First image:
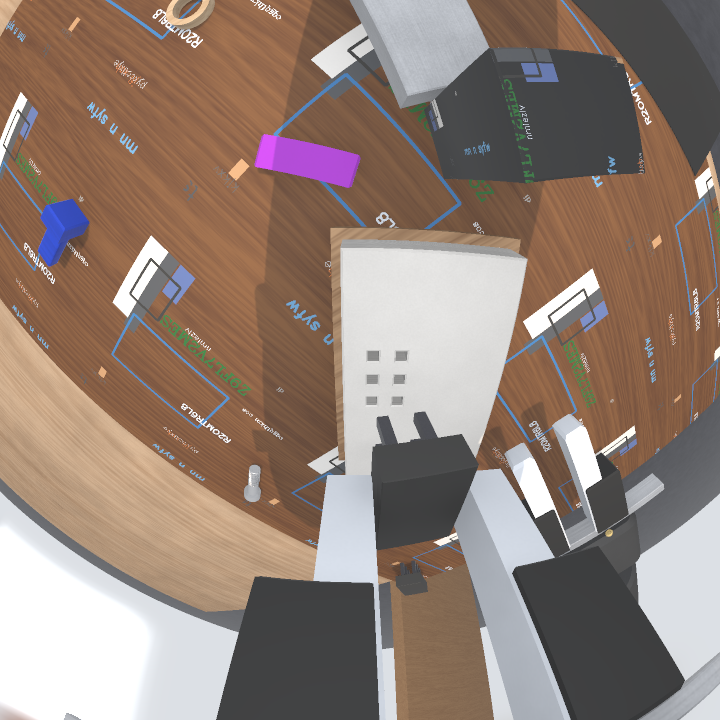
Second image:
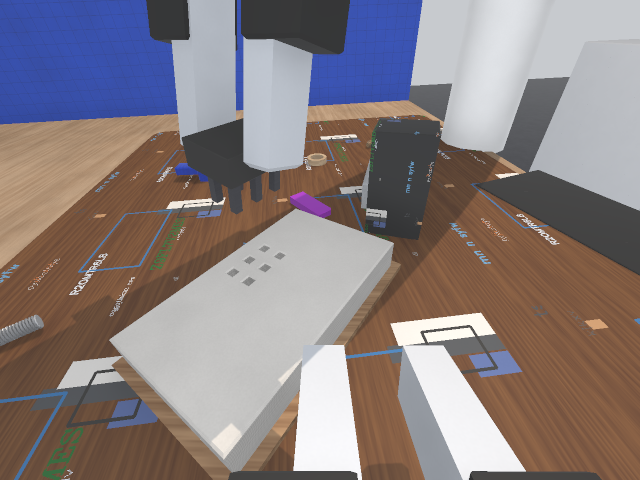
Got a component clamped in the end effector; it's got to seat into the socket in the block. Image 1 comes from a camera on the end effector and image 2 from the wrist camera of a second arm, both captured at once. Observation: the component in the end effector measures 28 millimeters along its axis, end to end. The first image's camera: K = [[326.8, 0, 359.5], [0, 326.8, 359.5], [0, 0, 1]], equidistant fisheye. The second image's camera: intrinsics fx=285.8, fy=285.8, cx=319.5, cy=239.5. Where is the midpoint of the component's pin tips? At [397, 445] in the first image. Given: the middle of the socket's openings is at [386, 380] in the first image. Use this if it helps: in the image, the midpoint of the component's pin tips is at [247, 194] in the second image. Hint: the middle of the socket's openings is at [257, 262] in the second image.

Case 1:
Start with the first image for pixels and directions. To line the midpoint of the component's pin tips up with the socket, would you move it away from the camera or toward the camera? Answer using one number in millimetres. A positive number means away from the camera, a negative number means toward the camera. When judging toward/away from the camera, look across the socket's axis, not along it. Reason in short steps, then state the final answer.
The first image: leading end at [397, 445], socket at [386, 380]
The second image: leading end at [247, 194], socket at [257, 262]
Let g be the gap along the axis, d the offset away from the first image's camera, and s the offset to the right in the first image
s ≈ 1.4 mm
In the first image it looks 22.2 mm out along the axis: 0.57 g + 0.82 d - 0.01 s = 22.2
In the second image it looks 32.1 mm out along the axis: 0.77 g - 0.46 d - 0.44 s = 32.1
Solving: g = 41.5 mm, d = -1.7 mm
Answer: 1.7
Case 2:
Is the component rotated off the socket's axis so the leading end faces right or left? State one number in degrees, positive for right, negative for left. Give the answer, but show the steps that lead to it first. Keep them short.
Leading end at [397, 445]
20 mm back along its center line: [414, 491]
If it were straight, that would be at [403, 493]
The difference has a component of 10.6 px right
At about 3.41 px/mm, that's 10.6 / 3.41 = 3.1 mm
Its back end leans asin(3.1 / 20) = 9° that way, so its leading end points left
Answer: -9
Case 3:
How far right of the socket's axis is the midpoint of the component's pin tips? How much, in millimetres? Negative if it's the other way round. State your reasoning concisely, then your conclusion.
Leading end at [397, 445], socket at [386, 380]
Gap along the axis ≈ 41.5 mm
Pushed straight in, it lands at [388, 376]
Its miss has a component of 3.3 px right
Scale that way ≈ 2.28 px/mm
Offset = 3.3 / 2.28 = 1.4 mm
Answer: 1.4
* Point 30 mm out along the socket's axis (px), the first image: [391, 426]
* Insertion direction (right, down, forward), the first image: [0.00, -0.52, 0.86]
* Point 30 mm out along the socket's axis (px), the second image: [246, 216]
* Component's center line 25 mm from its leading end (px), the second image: [242, 142]
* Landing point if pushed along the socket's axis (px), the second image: [261, 261]
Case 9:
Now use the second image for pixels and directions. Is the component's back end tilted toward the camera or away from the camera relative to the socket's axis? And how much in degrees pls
Toward, 7 degrees
